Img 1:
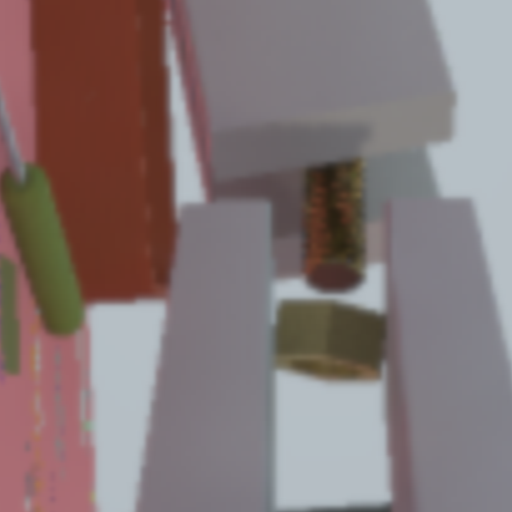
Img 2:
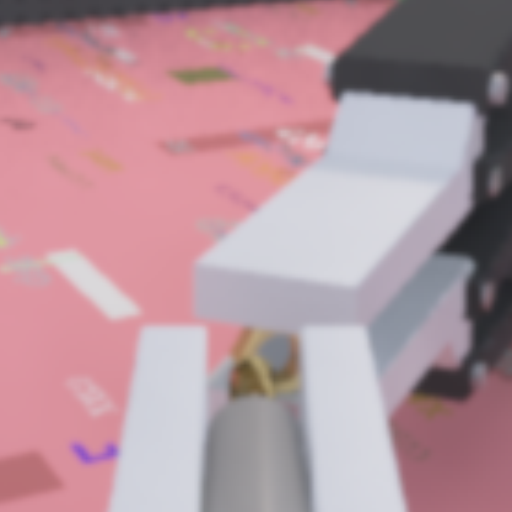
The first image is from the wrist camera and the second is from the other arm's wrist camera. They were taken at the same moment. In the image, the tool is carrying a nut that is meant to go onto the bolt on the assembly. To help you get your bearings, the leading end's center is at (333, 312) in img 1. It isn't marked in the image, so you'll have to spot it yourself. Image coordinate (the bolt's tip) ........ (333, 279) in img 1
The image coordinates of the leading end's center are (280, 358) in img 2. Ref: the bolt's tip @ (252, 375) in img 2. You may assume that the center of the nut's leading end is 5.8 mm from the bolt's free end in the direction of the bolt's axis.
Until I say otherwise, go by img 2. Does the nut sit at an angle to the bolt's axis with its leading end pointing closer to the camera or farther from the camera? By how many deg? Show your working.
Leading end at (280, 358)
10 mm back along its center line: (256, 342)
If it were straight, that would be at (277, 331)
The difference has a component of 8.3 px farther from the camera
At about 6.73 px/mm, that's 8.3 / 6.73 = 1.2 mm
Its tail end leans asin(1.2 / 10) = 7° that way, so its leading end points closer to the camera
Answer: Closer, 7 deg
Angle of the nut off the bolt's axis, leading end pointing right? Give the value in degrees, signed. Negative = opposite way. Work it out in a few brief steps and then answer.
Leading end at (280, 358)
10 mm back along its center line: (256, 342)
If it were straight, that would be at (277, 331)
The difference has a component of 21.9 px left
At about 7.18 px/mm, that's 21.9 / 7.18 = 3.1 mm
Its tail end leans asin(3.1 / 10) = 18° that way, so its leading end points right
Answer: +18
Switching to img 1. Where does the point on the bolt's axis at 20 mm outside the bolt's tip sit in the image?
(333, 480)
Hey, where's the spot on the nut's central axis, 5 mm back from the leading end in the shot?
(325, 368)
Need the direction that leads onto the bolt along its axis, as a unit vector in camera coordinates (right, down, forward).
[0.01, -0.79, 0.61]
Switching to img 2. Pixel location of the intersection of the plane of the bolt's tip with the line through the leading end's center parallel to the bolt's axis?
(281, 375)
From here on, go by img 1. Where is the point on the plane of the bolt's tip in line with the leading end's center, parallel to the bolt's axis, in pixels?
(333, 257)
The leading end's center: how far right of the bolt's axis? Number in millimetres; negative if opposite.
0.0
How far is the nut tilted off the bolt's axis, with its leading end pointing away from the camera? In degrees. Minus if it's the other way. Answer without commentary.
-18
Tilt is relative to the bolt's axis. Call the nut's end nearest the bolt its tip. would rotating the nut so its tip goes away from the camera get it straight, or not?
yes
